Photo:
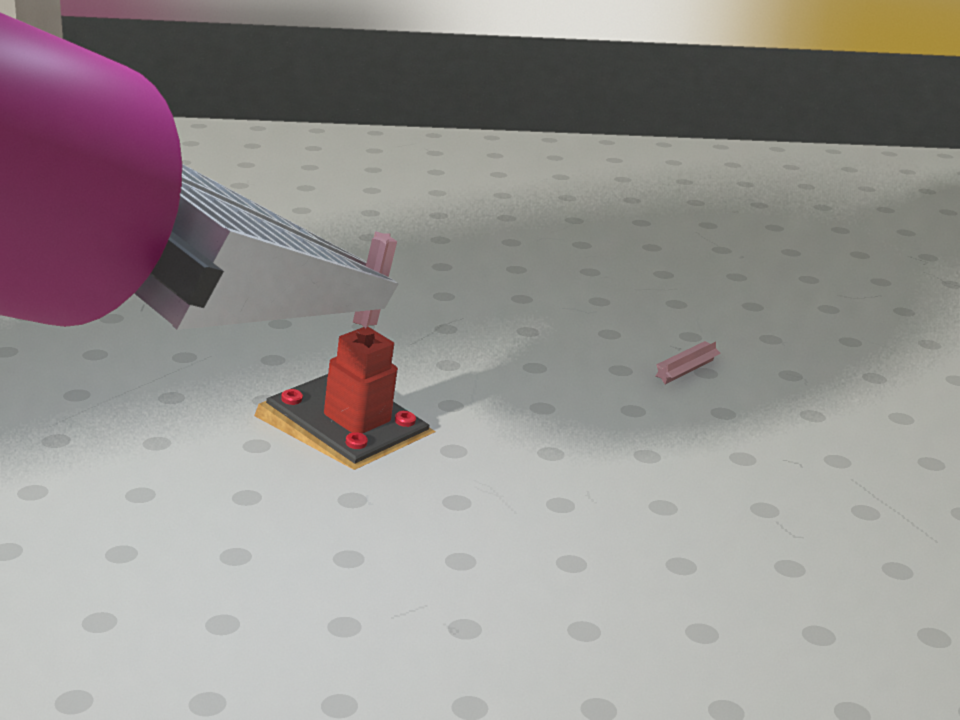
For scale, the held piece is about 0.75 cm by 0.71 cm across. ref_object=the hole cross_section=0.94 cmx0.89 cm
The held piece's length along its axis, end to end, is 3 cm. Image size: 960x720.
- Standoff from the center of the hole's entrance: 3 mm
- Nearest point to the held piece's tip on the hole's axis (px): x=368, y=329
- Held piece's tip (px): x=363, y=322
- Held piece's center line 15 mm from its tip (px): x=374, y=280
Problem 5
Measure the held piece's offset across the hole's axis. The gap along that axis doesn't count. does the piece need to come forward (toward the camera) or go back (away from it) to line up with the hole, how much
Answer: forward, 4 mm
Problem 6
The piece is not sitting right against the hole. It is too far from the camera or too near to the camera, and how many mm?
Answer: Too far from the camera, by 4 mm.
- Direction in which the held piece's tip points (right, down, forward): [-0.24, 0.82, 0.51]
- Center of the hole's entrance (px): x=366, y=339
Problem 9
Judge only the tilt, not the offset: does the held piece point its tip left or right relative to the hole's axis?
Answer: Left
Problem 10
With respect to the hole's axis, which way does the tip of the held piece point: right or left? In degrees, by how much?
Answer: 6° left
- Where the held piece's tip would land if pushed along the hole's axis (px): x=362, y=332
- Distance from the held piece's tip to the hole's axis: 4 mm
